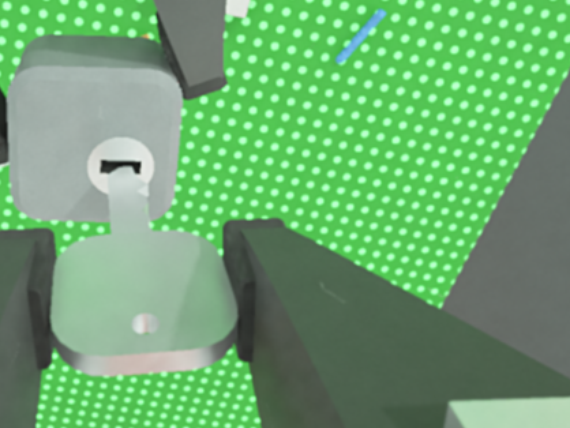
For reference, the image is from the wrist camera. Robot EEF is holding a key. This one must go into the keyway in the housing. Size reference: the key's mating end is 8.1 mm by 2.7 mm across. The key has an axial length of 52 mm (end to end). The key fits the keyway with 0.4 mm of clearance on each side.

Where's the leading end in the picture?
(126, 172)
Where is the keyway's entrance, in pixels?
(120, 167)
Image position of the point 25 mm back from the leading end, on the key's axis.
(134, 244)
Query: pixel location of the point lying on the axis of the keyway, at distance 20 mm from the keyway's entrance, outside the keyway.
(123, 218)
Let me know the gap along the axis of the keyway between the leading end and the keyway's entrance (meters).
0.0005
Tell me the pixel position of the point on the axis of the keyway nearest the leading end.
(120, 168)
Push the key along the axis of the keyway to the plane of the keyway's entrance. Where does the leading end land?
(125, 171)
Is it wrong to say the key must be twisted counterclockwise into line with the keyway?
Yes
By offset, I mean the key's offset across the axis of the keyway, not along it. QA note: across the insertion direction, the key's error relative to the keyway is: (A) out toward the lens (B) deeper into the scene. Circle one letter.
B
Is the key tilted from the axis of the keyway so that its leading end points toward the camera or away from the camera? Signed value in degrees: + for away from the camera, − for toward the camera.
-2
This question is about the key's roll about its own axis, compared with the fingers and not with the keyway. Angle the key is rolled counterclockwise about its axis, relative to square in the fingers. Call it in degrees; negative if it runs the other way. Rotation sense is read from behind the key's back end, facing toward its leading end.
0
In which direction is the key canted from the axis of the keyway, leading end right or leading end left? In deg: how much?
1° left
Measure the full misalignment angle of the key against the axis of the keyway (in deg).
2
